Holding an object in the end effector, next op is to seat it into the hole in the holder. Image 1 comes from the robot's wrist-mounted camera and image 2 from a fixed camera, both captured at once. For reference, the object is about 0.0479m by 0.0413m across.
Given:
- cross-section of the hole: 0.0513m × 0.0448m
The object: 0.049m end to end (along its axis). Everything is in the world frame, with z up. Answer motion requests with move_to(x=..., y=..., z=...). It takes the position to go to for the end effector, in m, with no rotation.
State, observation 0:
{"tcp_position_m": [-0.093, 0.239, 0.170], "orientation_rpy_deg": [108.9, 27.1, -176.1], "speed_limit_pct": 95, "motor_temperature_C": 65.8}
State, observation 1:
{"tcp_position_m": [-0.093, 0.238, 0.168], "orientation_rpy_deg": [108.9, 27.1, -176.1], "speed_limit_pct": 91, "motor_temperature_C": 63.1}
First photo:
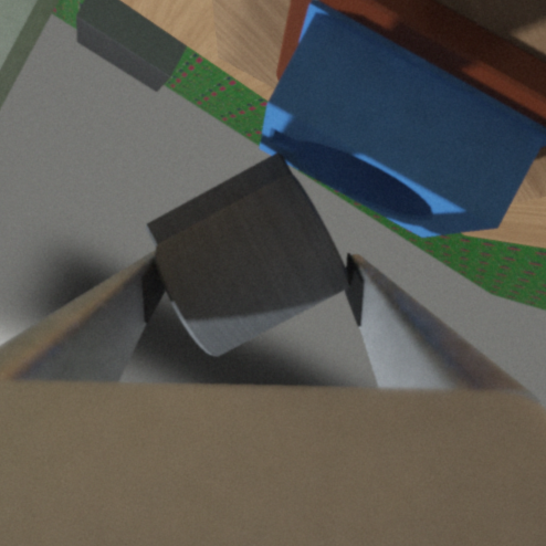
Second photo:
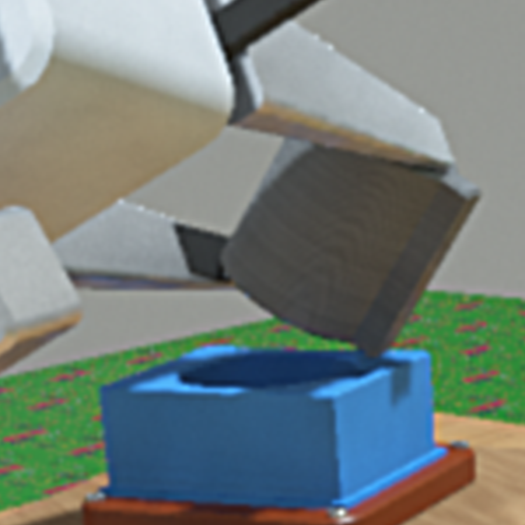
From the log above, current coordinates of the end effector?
[-0.093, 0.238, 0.168]

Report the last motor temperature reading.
63.1 C

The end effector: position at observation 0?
[-0.093, 0.239, 0.170]
